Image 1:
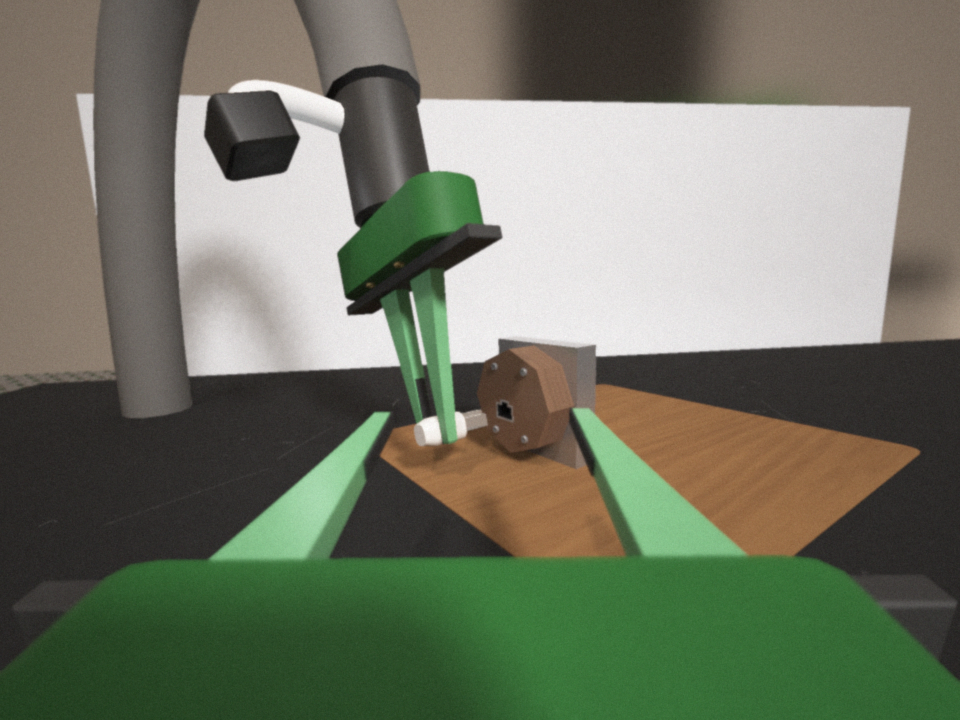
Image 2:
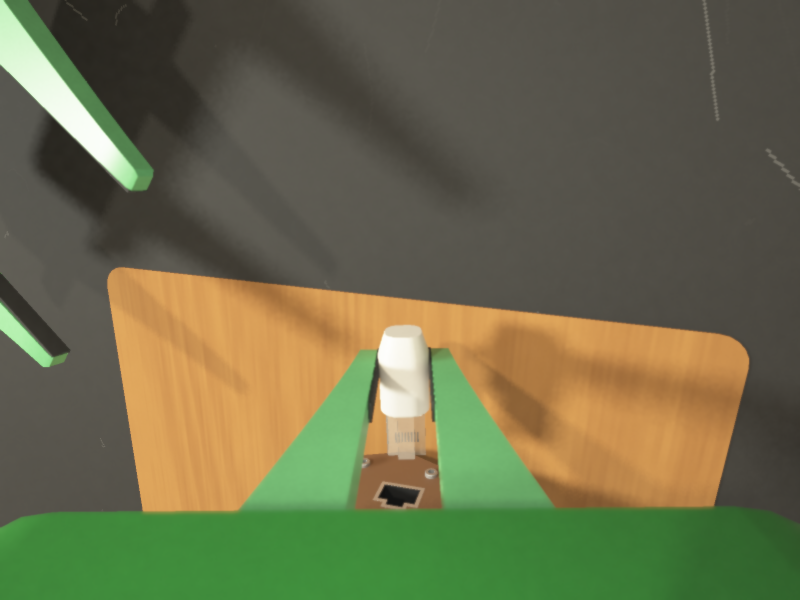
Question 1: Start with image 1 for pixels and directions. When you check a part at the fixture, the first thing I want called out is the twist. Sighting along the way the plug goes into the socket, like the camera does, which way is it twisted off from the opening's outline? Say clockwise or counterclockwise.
counterclockwise

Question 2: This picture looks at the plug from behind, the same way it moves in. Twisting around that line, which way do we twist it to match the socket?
Clockwise.

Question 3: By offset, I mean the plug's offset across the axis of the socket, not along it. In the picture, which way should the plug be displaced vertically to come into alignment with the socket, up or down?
Up

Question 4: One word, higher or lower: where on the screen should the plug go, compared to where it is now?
higher

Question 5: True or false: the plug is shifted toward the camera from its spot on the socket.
False
